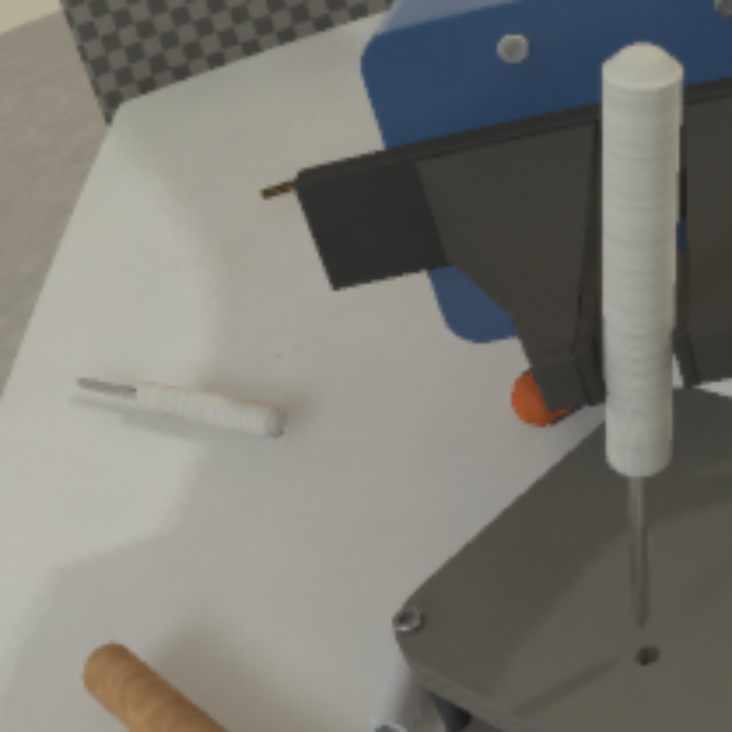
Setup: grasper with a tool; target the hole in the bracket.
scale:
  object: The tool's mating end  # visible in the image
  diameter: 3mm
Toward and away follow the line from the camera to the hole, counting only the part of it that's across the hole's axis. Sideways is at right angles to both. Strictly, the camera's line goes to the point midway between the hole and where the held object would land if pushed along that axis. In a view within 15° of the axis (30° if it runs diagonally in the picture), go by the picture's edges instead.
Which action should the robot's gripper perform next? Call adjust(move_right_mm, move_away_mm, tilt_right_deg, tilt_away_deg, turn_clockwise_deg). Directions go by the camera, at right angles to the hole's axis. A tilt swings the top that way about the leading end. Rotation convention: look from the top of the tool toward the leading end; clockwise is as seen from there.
adjust(-0.4, -1.5, -11, 11, 0)
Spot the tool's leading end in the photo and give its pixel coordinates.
(641, 629)
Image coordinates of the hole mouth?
(647, 655)
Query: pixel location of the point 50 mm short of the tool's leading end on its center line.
(638, 376)
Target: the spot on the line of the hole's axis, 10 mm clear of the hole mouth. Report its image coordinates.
(631, 608)
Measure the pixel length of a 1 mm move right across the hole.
6.6
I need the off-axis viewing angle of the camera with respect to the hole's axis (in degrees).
46 degrees
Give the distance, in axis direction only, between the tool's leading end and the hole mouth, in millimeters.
4.1 mm
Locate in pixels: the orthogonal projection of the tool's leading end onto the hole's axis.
(641, 636)
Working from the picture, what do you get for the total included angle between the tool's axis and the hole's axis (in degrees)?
15 degrees
